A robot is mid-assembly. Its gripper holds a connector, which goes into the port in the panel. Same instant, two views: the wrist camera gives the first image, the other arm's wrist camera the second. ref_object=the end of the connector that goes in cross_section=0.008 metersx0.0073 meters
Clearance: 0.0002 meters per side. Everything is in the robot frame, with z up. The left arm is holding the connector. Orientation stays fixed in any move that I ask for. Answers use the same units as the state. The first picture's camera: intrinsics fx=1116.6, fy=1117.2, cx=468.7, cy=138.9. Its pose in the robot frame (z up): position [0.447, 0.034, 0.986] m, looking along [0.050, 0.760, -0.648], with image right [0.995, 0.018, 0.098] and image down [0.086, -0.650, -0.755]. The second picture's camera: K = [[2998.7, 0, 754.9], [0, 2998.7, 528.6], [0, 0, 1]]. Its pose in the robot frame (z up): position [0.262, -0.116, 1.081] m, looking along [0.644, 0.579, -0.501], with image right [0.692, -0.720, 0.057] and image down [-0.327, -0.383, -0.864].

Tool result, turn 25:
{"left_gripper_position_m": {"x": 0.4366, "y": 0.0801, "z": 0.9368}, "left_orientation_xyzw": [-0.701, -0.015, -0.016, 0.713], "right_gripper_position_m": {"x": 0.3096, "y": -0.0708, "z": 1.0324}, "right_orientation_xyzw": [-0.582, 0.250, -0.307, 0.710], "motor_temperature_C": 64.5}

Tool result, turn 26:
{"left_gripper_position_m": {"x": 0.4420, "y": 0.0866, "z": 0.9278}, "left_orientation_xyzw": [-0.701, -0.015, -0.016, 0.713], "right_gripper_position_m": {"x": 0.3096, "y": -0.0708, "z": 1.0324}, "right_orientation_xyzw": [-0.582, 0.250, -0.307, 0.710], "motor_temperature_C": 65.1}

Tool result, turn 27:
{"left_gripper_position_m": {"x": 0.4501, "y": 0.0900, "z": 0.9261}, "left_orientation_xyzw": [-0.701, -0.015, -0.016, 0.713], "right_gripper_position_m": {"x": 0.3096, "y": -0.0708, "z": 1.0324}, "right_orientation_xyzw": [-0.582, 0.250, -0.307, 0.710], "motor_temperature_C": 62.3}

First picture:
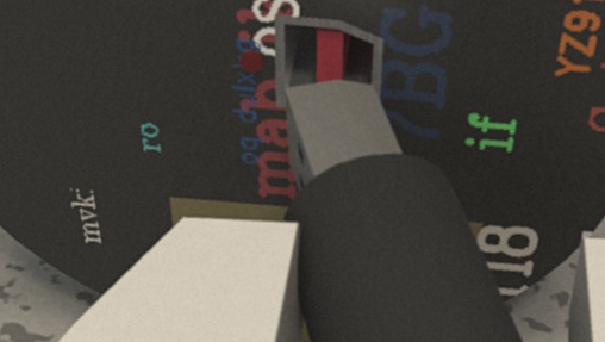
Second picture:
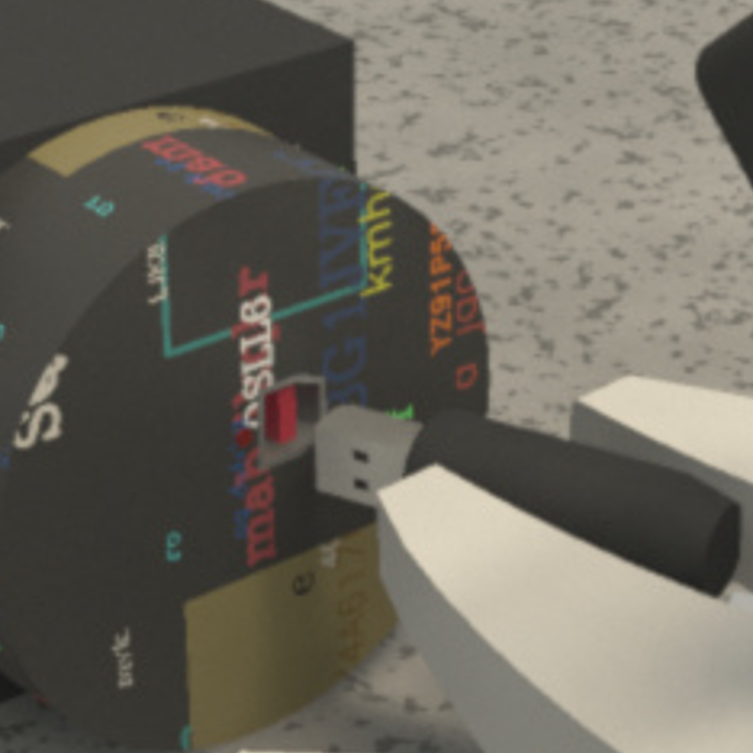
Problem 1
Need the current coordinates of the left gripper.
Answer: {"x": 0.4501, "y": 0.0900, "z": 0.9261}
